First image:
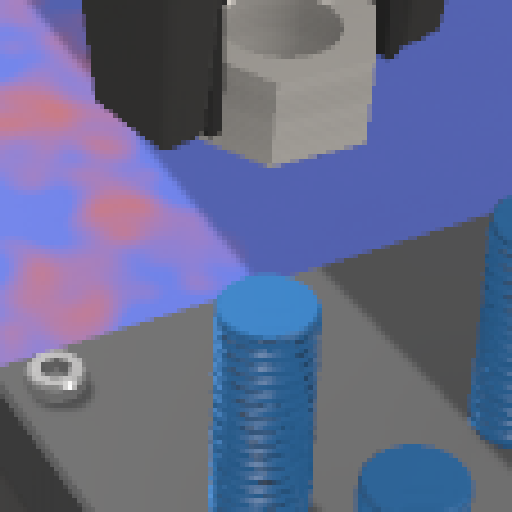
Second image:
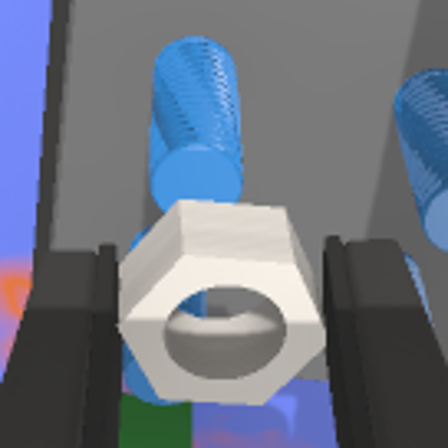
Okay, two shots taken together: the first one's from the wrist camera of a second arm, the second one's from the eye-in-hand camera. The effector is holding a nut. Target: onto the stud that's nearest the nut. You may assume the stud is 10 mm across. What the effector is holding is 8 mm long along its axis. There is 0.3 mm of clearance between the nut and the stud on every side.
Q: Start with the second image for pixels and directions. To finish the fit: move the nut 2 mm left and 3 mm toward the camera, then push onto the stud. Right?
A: Not yet. That move goes the wrong way. Swing the nut's tail end 3° left, pivoting on its leading end. Shift the nut 2 mm left and 3 mm away from the camera. Then guide it straight on.
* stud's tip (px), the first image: (268,305)
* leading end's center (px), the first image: (273,110)
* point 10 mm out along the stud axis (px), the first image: (271,215)
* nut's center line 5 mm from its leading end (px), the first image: (278,60)
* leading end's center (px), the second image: (217,274)
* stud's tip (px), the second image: (196,186)
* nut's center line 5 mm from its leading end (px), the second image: (222,308)
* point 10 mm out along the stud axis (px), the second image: (197,243)
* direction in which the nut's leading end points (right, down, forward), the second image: [-0.09, -0.64, 0.76]
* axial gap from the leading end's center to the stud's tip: 19 mm
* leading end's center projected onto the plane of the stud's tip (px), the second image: (214,163)
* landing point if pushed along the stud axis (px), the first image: (266,282)
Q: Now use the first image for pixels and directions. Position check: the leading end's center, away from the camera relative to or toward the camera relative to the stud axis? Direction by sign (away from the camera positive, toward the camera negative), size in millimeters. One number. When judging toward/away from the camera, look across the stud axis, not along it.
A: +3
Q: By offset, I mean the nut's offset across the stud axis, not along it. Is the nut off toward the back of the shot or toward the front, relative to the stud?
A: Toward the back
